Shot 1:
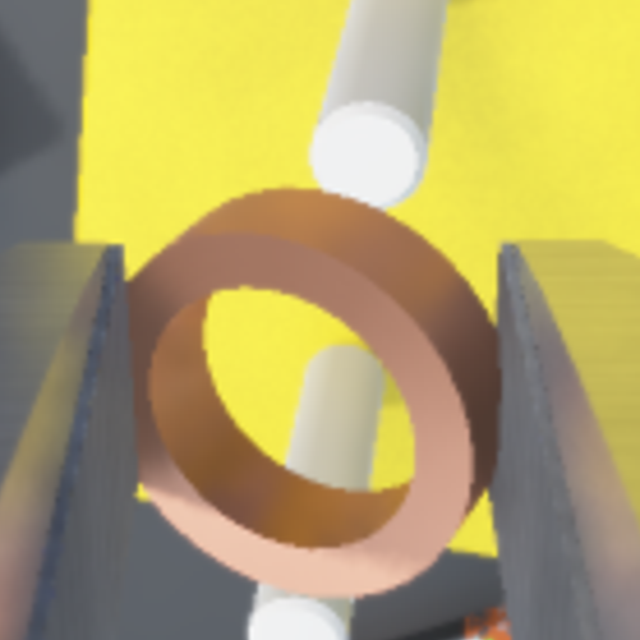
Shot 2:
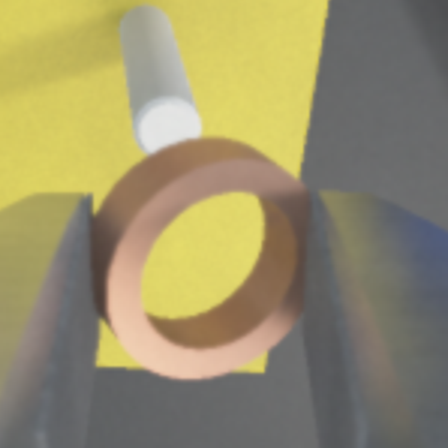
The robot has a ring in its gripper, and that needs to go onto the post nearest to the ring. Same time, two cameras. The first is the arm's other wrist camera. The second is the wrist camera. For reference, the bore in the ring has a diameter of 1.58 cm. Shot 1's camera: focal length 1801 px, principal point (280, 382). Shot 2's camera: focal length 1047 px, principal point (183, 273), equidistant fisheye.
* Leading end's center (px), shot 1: (328, 368)
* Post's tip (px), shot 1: (367, 161)
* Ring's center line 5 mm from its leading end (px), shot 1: (289, 411)
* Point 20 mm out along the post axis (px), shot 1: (341, 292)
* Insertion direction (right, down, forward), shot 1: [0.12, -0.50, 0.86]
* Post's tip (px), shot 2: (167, 130)
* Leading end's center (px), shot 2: (191, 244)
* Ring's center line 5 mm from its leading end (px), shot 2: (214, 267)
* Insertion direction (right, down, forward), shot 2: [-0.10, -0.49, 0.86]
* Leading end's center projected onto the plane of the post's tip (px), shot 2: (166, 130)
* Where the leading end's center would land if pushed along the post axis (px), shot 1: (370, 161)

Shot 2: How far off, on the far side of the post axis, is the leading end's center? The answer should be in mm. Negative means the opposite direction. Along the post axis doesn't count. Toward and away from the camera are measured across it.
-0.1

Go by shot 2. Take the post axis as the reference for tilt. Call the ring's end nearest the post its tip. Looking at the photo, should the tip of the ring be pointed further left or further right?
It should be pointed further right.

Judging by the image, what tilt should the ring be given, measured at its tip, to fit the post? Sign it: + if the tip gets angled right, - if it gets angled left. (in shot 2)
19°
